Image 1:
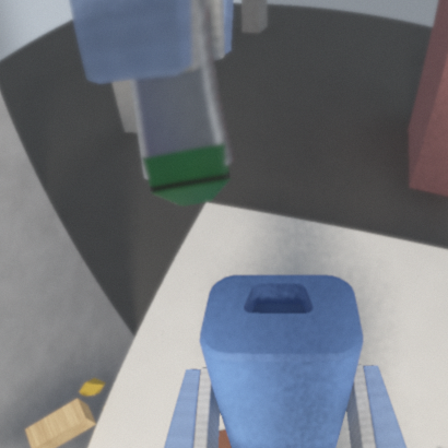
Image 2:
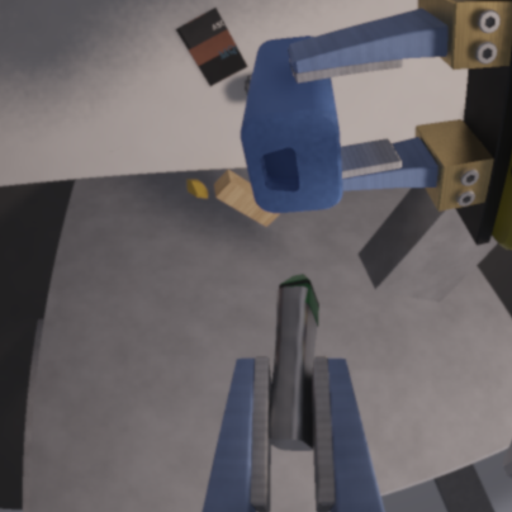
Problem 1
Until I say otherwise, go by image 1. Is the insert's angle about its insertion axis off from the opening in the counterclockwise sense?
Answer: Yes.
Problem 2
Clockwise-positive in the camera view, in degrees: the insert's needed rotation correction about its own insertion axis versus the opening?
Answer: 6°
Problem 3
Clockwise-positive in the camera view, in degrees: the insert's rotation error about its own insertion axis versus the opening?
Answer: -6°
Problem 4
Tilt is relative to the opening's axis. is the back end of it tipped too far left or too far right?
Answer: left
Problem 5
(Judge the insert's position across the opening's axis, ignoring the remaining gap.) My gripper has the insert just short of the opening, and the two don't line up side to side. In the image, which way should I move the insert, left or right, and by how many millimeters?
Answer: Right, 12 mm
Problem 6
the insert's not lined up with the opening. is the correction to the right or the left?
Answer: to the right
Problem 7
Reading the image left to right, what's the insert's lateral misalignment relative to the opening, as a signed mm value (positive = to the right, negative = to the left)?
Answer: -12 mm
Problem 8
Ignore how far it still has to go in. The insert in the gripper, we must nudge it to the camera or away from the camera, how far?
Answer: Away from the camera, 1 mm.
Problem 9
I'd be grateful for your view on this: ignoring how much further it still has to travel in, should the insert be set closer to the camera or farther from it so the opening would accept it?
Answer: farther
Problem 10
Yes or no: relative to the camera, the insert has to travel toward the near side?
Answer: No
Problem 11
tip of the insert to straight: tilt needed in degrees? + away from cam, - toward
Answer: +6°
